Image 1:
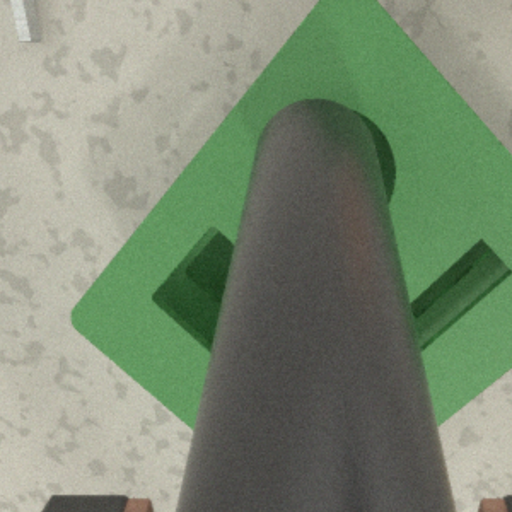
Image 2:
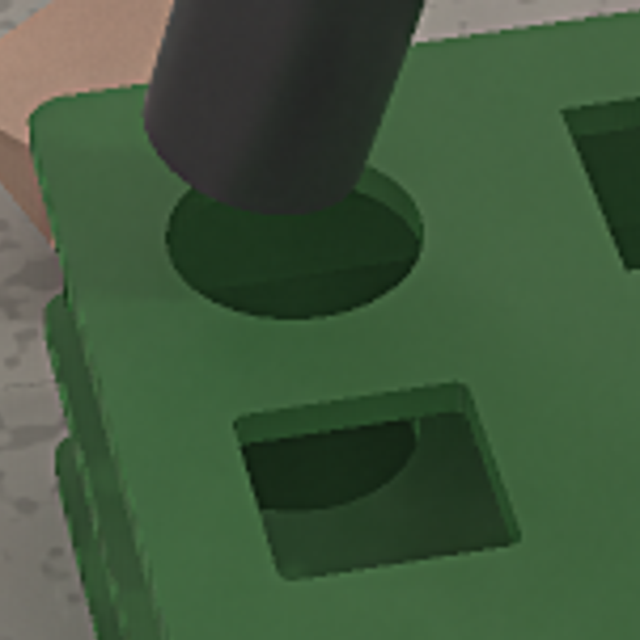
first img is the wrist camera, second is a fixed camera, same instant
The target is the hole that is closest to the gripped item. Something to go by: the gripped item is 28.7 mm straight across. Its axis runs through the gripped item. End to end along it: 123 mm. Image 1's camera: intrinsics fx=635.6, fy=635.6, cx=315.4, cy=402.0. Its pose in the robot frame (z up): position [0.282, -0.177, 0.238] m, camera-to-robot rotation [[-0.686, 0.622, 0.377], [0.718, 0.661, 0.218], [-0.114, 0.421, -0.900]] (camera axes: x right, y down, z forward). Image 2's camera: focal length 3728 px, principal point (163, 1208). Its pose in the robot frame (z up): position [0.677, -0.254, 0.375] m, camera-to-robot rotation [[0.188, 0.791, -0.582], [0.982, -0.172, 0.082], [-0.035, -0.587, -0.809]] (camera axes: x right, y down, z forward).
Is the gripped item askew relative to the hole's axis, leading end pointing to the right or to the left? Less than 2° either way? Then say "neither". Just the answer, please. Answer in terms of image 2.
left
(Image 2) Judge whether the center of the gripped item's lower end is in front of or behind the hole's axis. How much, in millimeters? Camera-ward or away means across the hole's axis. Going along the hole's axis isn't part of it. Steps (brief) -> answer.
Leading end at (254, 133), hole at (294, 234)
Gap along the axis ≈ 15.5 mm
Pushed straight in, it lands at (256, 232)
Its miss has a component of 2.2 px away from the viewer
Scale that way ≈ 5.11 px/mm
Offset = 2.2 / 5.11 = 0.4 mm
Answer: behind, 0.4 mm
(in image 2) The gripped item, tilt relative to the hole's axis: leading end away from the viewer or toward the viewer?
away
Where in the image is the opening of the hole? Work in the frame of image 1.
(332, 176)
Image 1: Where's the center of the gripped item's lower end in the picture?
(315, 163)
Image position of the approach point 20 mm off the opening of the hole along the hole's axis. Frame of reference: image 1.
(324, 185)
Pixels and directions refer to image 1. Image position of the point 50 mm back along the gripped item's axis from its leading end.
(315, 263)
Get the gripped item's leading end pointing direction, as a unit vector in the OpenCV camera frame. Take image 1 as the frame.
[0.00, -0.64, 0.77]
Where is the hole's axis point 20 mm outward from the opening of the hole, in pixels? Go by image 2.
(293, 105)
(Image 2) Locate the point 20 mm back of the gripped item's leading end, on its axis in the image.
(297, 6)
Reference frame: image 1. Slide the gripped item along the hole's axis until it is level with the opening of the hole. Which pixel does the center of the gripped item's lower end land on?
(322, 158)
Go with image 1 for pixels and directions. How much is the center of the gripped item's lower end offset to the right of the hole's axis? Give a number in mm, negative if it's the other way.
-2.4
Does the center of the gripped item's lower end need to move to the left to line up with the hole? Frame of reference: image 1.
no
